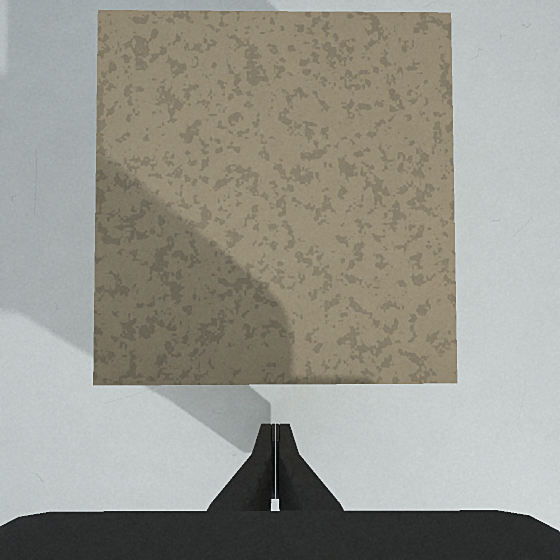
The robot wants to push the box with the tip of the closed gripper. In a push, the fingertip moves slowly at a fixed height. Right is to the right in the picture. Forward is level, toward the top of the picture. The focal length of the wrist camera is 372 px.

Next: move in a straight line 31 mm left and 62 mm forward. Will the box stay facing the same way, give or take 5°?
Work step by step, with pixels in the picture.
The push goes from (275, 449) to (195, 286).
In the picture, it goes mostly up.
The center of mass is at (275, 216). Projected to the push's height, it's at (275, 227).
The push's line passes left of the center of mass.
Pushing up, left of the center of mass, turns it clockwise.
Answer: No.
